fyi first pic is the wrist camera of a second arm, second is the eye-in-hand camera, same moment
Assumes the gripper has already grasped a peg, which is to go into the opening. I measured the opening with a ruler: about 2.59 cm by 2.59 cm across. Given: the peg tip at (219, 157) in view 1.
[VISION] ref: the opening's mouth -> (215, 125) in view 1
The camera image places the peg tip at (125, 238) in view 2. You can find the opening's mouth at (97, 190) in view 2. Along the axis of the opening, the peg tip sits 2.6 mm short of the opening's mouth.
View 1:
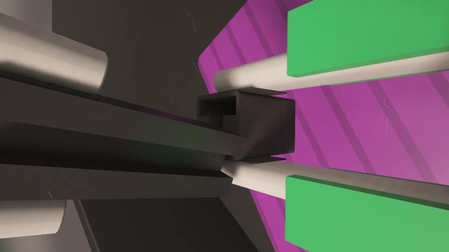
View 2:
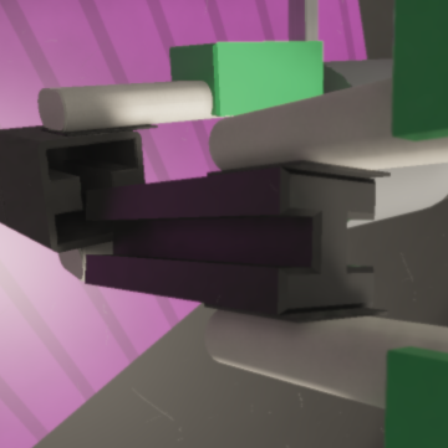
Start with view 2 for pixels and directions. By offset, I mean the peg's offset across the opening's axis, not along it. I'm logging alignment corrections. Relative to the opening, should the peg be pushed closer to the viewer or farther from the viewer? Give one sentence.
It should be pushed closer to the viewer.
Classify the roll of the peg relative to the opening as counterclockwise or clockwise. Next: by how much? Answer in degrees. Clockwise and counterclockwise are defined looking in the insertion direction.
clockwise, 13°
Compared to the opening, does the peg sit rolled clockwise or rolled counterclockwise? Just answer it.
clockwise
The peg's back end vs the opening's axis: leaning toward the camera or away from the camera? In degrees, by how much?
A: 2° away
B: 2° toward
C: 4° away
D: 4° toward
D
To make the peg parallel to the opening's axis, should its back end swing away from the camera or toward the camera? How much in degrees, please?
away, 4°
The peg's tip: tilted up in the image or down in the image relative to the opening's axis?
down
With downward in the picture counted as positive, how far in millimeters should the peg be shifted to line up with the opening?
-10.1 mm
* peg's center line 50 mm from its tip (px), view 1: (102, 141)
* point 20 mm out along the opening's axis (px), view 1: (179, 124)
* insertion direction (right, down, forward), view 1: [0.73, 0.01, 0.68]
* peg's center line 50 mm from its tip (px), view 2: (232, 240)
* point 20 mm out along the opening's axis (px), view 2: (133, 201)
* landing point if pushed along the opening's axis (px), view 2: (121, 236)
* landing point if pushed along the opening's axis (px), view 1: (223, 157)
